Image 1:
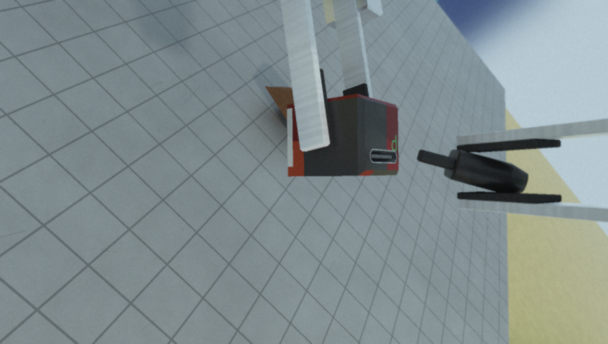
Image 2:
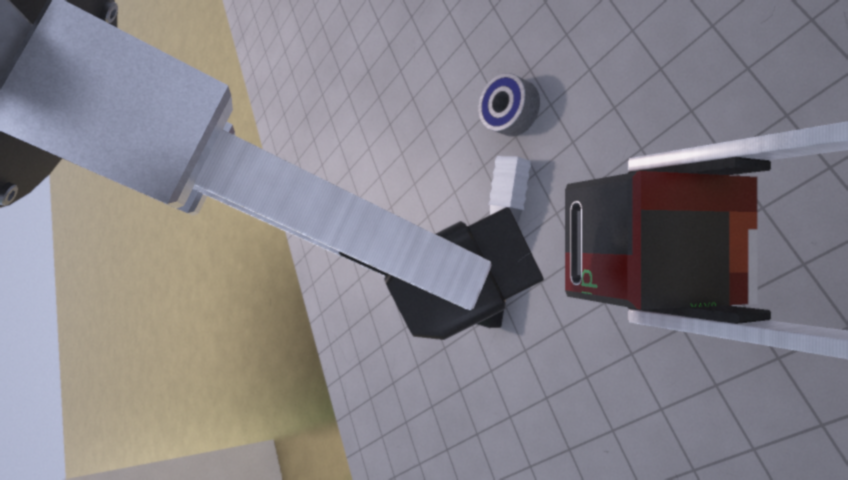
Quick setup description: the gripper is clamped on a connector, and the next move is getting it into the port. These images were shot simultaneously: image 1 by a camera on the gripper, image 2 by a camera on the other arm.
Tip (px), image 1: [419, 155]
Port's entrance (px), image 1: [384, 156]
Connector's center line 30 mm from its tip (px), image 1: [509, 179]
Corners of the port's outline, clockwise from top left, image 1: [370, 149], [396, 151], [396, 162], [370, 161]
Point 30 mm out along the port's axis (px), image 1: [468, 153]
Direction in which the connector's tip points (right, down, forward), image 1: [-0.95, -0.27, 0.17]
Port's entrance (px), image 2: [576, 243]
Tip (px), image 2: [525, 243]
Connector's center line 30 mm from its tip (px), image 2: [411, 301]
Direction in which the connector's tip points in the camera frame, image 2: [0.89, -0.45, 0.00]
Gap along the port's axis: 14 mm
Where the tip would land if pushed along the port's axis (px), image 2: [576, 243]
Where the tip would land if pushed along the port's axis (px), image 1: [384, 156]
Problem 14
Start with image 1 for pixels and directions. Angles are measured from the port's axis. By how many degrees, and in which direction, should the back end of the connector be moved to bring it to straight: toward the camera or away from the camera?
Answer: 27.2°, toward the camera
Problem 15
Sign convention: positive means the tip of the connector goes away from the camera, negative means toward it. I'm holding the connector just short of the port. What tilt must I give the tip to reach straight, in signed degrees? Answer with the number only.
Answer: 27.2
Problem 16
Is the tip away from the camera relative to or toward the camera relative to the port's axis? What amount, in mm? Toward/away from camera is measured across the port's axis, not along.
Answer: 0 mm
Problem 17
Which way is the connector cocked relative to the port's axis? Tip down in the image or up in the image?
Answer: Up
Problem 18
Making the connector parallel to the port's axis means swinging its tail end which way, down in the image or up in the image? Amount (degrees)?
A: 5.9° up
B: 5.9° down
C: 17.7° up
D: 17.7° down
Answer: C
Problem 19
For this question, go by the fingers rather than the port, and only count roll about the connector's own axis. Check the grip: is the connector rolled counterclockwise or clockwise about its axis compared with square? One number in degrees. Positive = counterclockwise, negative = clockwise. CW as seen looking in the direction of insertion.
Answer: 4.1
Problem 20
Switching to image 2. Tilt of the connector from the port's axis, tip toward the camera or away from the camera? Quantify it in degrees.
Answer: Toward, 18.7°
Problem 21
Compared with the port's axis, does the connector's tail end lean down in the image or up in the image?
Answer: Down
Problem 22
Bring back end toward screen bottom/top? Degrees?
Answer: Toward screen top, 26.6°
